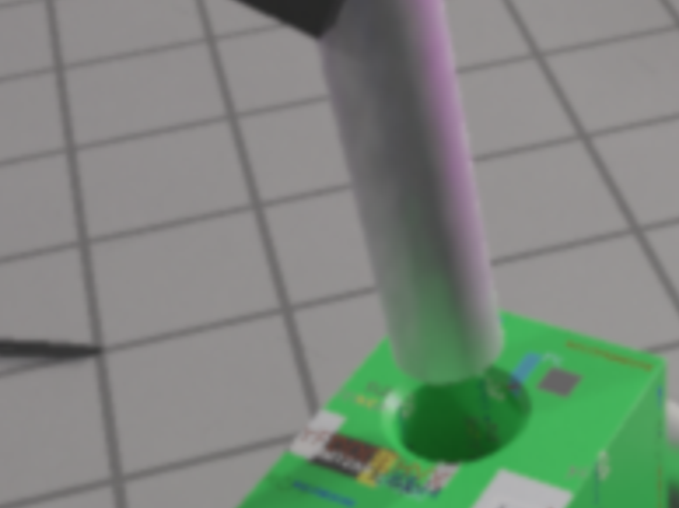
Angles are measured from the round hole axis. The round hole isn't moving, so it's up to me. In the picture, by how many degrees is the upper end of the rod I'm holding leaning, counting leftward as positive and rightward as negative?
2.9°

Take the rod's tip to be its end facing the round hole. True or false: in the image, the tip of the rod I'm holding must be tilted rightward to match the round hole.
False

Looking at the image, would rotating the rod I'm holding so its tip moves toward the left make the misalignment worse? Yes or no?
No

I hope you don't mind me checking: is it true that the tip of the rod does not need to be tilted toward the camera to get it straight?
Yes

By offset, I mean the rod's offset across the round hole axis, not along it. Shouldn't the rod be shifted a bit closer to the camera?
Yes

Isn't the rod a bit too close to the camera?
No

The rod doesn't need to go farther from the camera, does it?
No, it doesn't.
